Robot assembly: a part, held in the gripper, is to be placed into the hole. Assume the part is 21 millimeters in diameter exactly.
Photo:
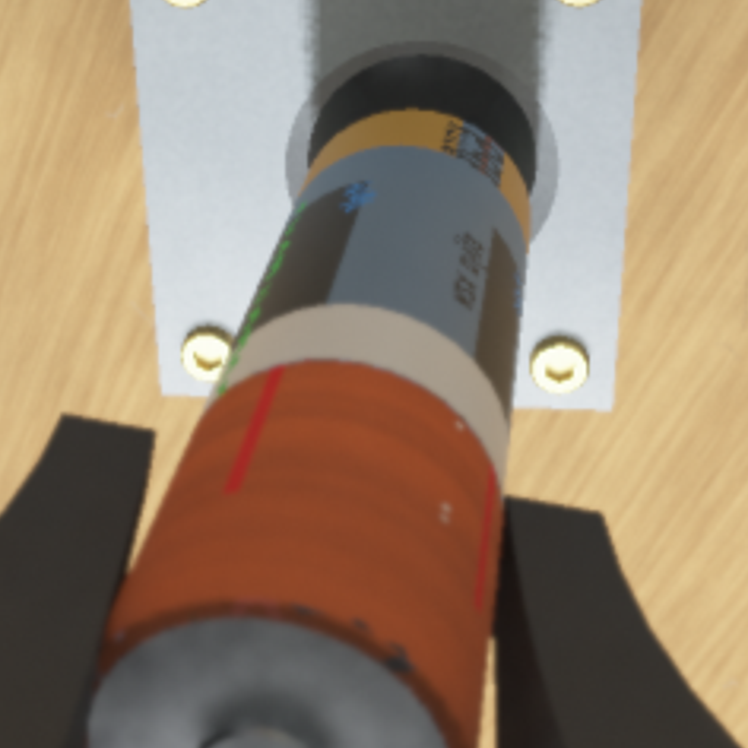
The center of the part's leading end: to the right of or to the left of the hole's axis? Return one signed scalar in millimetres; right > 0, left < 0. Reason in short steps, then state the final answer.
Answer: Tip at (414, 217), hole at (420, 171)
Gap along the axis ≈ 7.7 mm
Pushed straight in, it lands at (417, 183)
Its miss has a component of 1.4 px left
Scale that way ≈ 10.56 px/mm
Offset = 1.4 / 10.56 = 0.1 mm
Answer: -0.1
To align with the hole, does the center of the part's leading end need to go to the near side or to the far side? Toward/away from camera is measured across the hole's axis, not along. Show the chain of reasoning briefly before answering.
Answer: Tip at (414, 217), hole at (420, 171)
Gap along the axis ≈ 7.7 mm
Pushed straight in, it lands at (417, 183)
Its miss has a component of 12.3 px to the far side
Scale that way ≈ 9.66 px/mm
Offset = 12.3 / 9.66 = 1.3 mm
Answer: Near side
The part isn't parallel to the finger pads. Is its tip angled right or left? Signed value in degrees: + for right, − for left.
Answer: +7
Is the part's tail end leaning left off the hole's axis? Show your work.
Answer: Tip at (414, 217)
50 mm back along its center line: (328, 539)
If it were straight, that would be at (381, 553)
The difference has a component of 54.2 px left
At about 16.14 px/mm, that's 54.2 / 16.14 = 3.4 mm
Its tail end leans asin(3.4 / 50) = 4° that way, so its tip points right
Answer: Yes
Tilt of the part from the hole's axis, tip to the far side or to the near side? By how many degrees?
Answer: 1° to the far side
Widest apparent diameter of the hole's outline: 232 px
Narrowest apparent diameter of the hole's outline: 211 px
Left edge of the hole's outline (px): (305, 161)
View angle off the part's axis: 24°
